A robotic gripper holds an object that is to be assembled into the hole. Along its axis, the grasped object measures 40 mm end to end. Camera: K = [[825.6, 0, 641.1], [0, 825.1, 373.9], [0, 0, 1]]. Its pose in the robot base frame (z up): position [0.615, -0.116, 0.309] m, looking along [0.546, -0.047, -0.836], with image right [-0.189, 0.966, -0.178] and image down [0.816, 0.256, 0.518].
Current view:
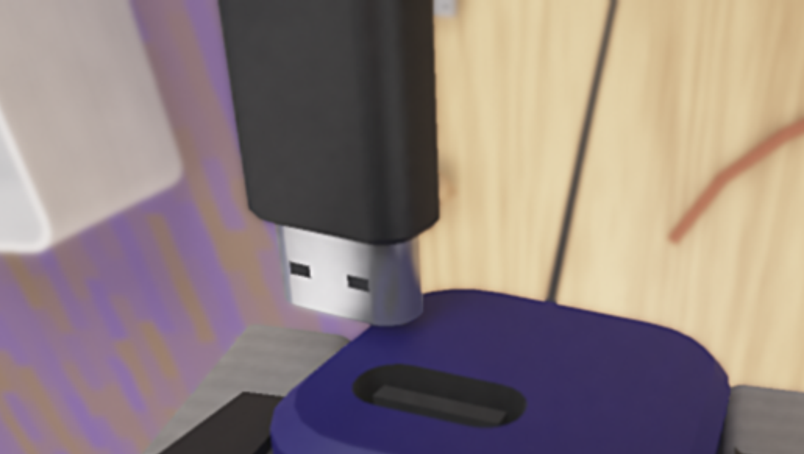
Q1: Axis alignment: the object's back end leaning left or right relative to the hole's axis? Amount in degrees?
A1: 1° left
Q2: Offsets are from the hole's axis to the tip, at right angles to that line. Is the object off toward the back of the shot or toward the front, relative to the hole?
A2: Toward the back
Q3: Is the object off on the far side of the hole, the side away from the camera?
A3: Yes
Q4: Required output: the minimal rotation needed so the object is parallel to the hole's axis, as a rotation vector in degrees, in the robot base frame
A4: [0, 0, -2]
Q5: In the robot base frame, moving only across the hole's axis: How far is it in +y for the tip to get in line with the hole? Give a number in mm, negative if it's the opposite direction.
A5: 10.8
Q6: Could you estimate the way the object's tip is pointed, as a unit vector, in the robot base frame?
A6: [0.99, 0.12, 0.06]
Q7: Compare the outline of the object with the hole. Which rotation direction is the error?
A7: Clockwise
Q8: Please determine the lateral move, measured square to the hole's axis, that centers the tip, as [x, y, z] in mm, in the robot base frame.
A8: [-1.5, 10.8, 9.2]
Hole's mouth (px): (440, 394)
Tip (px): (353, 304)
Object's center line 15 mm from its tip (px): (336, 112)
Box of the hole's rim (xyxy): [352, 363, 527, 427]
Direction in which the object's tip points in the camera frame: [-0.09, 0.87, 0.48]
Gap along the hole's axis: 0.7 mm
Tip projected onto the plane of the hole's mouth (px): (354, 313)
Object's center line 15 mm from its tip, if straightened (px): (341, 113)
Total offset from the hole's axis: 14.2 mm
